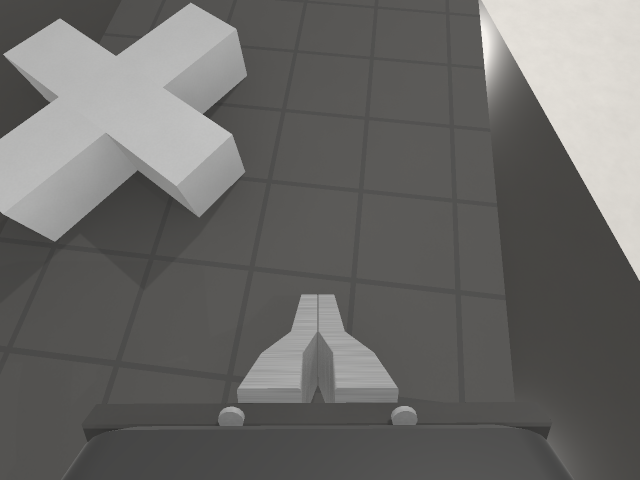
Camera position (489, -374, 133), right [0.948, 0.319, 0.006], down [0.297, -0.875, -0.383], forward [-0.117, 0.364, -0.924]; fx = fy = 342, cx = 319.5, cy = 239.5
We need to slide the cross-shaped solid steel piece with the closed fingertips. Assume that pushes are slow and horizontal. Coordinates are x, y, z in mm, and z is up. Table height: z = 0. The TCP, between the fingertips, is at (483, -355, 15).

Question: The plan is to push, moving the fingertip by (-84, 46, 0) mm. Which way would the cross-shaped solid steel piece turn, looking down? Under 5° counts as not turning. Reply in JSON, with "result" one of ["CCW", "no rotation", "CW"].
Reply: {"result": "no rotation"}

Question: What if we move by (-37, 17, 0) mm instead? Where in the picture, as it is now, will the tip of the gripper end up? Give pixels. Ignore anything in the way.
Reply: (238, 242)
